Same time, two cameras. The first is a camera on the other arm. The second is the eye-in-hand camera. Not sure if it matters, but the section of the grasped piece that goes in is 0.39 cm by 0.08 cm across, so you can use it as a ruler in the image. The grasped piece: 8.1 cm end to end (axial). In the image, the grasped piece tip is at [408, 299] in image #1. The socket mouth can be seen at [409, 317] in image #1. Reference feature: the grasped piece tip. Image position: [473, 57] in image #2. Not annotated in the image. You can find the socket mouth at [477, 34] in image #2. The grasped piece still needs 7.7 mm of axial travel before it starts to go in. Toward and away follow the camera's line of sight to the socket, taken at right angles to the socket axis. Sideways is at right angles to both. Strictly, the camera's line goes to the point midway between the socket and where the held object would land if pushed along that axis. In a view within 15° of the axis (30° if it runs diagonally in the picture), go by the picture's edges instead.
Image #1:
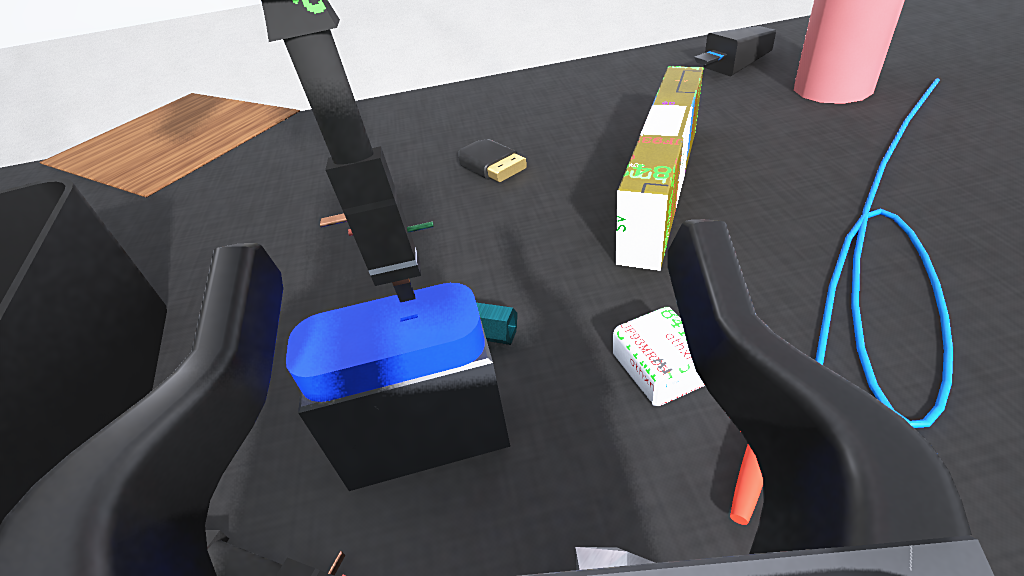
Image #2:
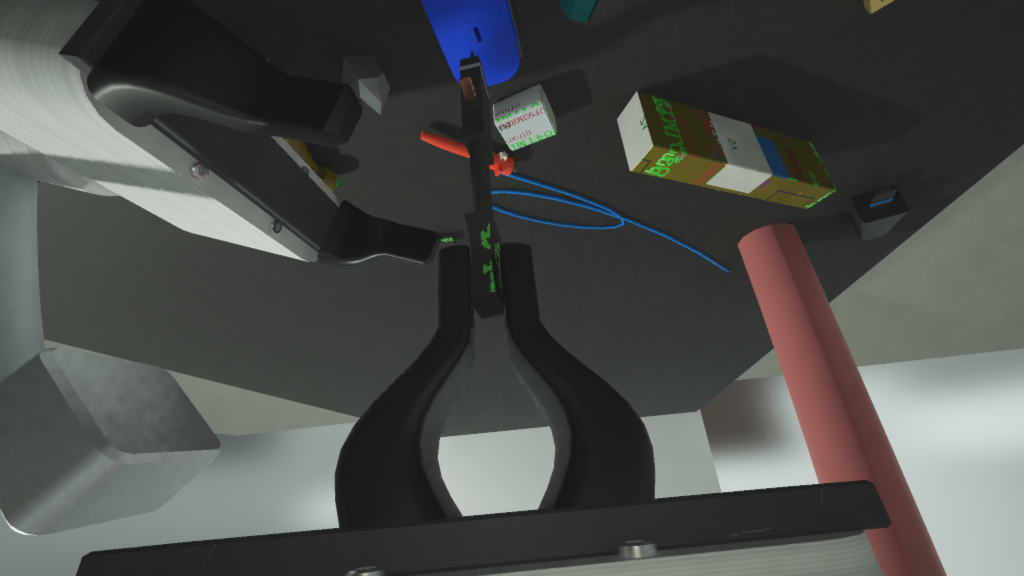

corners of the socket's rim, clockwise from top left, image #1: [400, 318], [417, 314], [417, 317], [400, 321]
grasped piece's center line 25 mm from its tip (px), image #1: [375, 214]
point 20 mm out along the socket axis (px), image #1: [388, 256]
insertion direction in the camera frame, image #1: [0.11, 0.74, 0.66]
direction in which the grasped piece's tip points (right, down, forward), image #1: [0.15, 0.75, 0.65]
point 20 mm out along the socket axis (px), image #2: [480, 79]
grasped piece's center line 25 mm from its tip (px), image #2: [476, 115]
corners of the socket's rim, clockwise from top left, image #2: [473, 27], [477, 26], [482, 41], [478, 42]
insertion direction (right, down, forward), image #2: [-0.07, -0.90, 0.44]
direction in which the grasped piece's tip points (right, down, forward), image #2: [-0.08, -0.88, 0.47]
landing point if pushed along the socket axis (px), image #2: [472, 41]
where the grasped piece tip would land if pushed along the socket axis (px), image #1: [415, 321]

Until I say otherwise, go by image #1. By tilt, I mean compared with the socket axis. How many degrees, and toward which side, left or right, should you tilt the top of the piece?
1.9 degrees, right

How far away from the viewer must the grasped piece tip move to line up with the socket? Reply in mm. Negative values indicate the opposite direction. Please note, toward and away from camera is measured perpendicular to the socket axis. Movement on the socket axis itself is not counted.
2.2

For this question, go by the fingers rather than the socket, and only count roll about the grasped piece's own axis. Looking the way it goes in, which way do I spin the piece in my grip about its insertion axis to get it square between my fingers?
Clockwise

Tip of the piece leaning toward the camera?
Yes

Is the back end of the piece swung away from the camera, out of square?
Yes
